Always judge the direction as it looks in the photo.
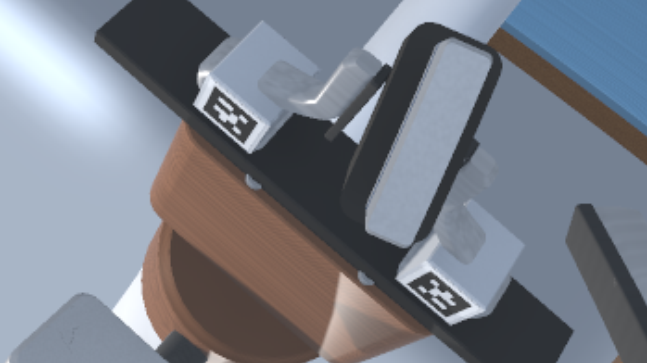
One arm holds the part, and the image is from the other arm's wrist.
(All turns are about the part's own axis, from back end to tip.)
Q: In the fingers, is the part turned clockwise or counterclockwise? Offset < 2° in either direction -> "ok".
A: Counterclockwise

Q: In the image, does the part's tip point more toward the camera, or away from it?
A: Toward

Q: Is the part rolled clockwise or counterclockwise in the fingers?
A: Counterclockwise
